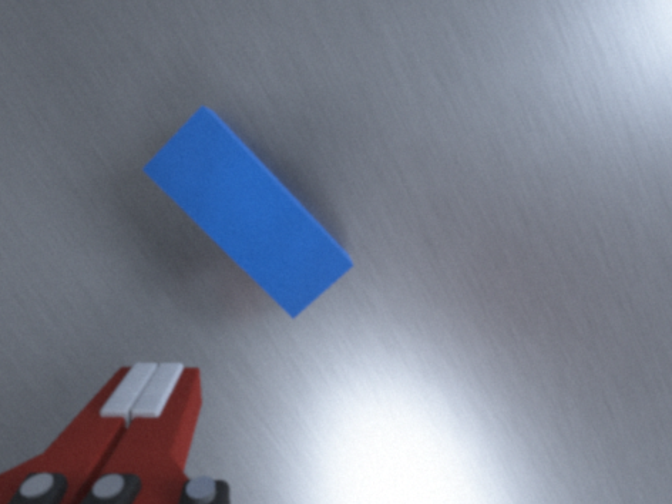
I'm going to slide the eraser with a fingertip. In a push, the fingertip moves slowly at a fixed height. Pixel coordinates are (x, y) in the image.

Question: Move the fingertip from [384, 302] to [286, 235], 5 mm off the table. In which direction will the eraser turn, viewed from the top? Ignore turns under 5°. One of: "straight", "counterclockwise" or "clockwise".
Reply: straight
